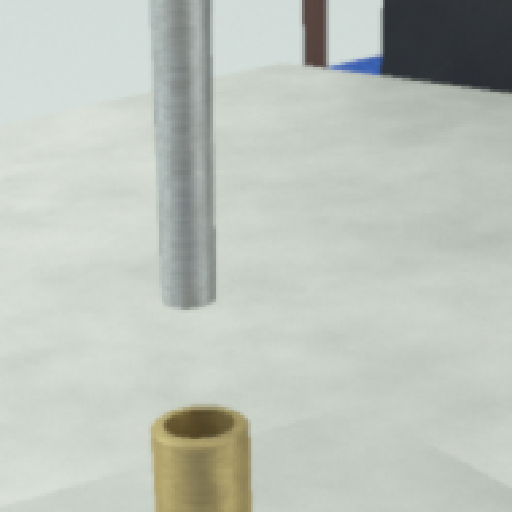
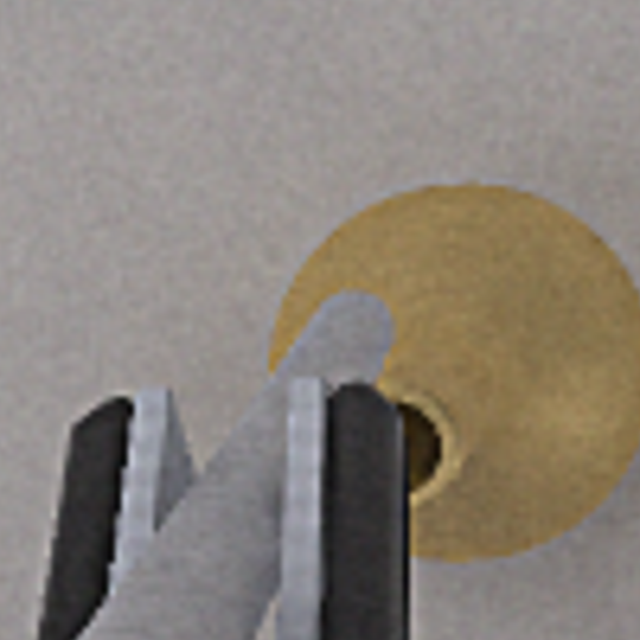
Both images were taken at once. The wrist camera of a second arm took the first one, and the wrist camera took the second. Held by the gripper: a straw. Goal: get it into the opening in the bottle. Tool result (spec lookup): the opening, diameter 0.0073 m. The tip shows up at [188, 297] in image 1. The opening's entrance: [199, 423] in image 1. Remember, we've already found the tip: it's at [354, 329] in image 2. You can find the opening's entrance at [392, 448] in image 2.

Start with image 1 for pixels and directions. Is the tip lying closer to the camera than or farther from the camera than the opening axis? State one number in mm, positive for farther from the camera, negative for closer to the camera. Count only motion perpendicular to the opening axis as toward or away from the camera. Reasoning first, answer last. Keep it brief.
Tip at [188, 297], opening at [199, 423]
Gap along the axis ≈ 10.1 mm
Pushed straight in, it lands at [192, 387]
Its miss has a component of 36.7 px farther from the camera
Scale that way ≈ 3.8 px/mm
Offset = 36.7 / 3.8 = 9.7 mm
Final answer: +9.7
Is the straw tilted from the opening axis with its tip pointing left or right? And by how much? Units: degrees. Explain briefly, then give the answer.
Tip at [188, 297]
20 mm back along its center line: [183, 104]
If it were straight, that would be at [179, 99]
The difference has a component of 3.4 px right
At about 10.52 px/mm, that's 3.4 / 10.52 = 0.3 mm
Its rear end leans asin(0.3 / 20) = 1° that way, so its tip points left
Final answer: left, 1 degree
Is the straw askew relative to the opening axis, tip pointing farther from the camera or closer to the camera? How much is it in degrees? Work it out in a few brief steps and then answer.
If it were straight, the straw would be seen about 71° from end-on
It's seen about 65° from end-on
Its rear end leans 71 - 65 = 6° closer to the camera, so its tip points farther from the camera
Final answer: farther, 6 degrees
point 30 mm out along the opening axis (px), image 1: [186, 120]
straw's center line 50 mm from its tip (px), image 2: [253, 500]
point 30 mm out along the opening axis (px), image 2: [339, 506]
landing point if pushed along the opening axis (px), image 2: [371, 320]
